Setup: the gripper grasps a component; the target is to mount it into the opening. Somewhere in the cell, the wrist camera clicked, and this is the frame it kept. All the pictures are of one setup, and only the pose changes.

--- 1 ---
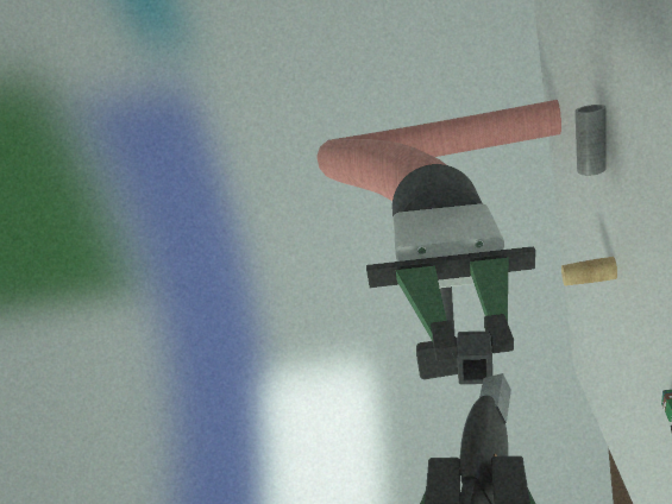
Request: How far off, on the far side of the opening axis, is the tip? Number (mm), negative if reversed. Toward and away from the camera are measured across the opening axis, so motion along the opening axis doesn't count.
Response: 1.8

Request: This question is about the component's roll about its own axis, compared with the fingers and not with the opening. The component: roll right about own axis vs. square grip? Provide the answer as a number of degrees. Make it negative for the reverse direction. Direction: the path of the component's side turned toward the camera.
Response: -22.3

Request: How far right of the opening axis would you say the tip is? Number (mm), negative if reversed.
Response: 9.1

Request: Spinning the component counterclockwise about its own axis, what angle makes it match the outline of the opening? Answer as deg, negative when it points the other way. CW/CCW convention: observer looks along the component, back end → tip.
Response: -21.9
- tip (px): (497, 383)
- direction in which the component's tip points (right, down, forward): [0.19, -0.49, 0.85]

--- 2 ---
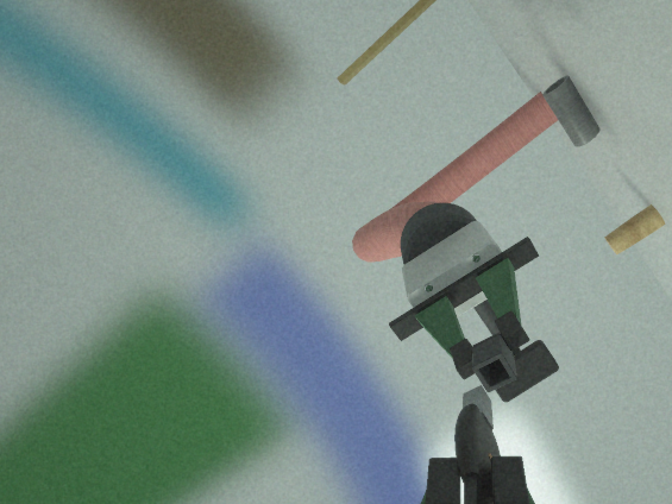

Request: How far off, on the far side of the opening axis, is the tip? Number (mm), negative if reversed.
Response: 5.7

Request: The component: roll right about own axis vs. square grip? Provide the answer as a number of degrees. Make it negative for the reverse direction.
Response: -27.0

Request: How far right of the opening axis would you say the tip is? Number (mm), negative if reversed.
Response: -7.8

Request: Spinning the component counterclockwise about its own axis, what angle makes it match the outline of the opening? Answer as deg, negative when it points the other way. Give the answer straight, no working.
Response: 0.7
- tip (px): (477, 396)
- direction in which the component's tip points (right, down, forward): [0.03, -0.37, 0.93]

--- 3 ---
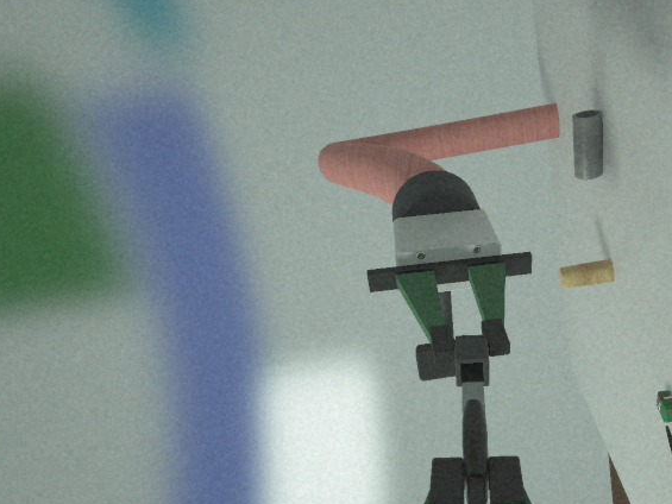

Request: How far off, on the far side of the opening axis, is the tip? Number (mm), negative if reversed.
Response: 0.0

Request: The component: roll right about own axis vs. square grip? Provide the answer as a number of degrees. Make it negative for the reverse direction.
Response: 0.0

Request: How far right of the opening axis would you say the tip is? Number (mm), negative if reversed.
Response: 0.0

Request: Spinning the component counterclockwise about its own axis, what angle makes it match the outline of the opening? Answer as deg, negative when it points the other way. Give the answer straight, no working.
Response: 0.0
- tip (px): (473, 390)
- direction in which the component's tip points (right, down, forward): [0.02, -0.42, 0.91]

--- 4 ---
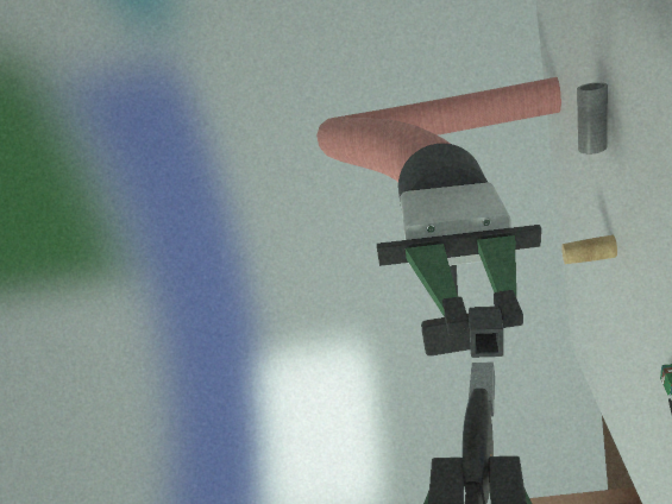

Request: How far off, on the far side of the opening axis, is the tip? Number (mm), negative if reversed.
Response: -0.8

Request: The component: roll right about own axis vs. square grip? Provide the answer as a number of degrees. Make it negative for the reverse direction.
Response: -5.0

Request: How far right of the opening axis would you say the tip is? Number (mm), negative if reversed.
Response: -2.6

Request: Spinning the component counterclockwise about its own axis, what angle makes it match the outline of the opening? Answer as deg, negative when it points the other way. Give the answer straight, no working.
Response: -4.6
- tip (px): (483, 369)
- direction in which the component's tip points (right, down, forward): [0.10, -0.62, 0.78]
